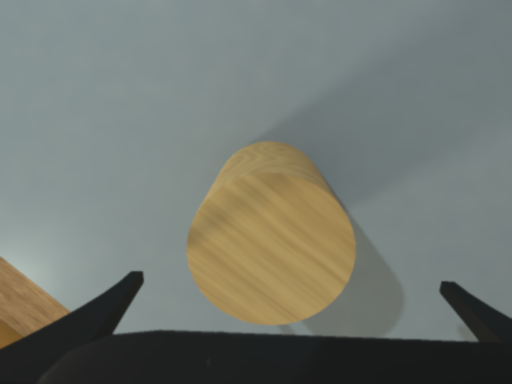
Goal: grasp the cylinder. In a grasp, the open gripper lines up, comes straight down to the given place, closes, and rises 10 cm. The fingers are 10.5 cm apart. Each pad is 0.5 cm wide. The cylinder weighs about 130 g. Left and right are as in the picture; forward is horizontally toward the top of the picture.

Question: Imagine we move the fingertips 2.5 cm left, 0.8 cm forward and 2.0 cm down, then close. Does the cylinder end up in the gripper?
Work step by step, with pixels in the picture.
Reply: Open fingertips: [98, 231] and [354, 238]
Their height above the table: 5.9 cm
Way in: clear.
The fingers overlap it by 1.3 cm from their tips.
Width at the pads: 6.1 cm
Once gripped, the pads press on it head-on.
Weight: about 130 g
Center of mass: [269, 218], 0.2 cm horizontally from the middle of where it's gripped
The pads can hold that.
Answer: Yes.

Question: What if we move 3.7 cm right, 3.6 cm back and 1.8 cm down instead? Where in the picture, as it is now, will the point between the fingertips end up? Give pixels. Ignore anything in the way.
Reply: [369, 331]

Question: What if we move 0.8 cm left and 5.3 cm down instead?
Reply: [268, 222]
